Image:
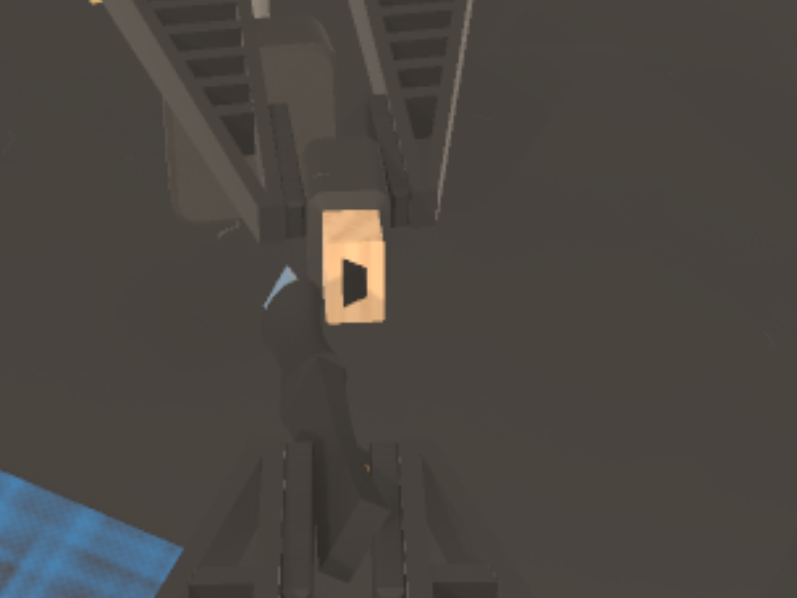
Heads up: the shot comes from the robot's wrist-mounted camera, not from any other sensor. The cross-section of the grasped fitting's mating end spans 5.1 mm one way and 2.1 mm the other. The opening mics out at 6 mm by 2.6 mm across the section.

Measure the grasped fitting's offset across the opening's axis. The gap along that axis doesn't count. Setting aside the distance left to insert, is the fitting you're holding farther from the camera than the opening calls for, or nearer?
Nearer
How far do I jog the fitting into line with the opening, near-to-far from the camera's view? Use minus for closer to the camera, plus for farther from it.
+0.8 mm
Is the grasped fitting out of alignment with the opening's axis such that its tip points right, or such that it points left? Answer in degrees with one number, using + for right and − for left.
-6
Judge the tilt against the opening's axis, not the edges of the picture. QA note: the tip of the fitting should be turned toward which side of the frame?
Right
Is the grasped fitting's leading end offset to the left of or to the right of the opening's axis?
Left
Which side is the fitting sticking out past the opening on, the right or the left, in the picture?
left
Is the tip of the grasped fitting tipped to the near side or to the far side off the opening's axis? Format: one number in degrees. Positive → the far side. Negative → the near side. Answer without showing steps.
4
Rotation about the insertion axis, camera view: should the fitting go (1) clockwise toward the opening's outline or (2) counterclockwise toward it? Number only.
2
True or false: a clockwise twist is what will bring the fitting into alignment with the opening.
False
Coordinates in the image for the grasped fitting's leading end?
(283, 288)
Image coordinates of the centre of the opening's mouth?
(355, 282)
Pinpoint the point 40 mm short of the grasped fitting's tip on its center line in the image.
(344, 503)
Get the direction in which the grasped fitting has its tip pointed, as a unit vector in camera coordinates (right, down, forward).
[-0.16, -0.20, 0.97]
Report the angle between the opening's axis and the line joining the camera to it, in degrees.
30°
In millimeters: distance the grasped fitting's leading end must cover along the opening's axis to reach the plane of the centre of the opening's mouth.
1.1 mm
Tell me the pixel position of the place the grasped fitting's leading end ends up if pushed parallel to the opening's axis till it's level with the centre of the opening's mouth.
(283, 283)
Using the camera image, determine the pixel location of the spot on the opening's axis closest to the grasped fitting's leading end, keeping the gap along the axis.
(355, 288)
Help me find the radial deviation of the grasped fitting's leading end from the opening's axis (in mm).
7.6 mm
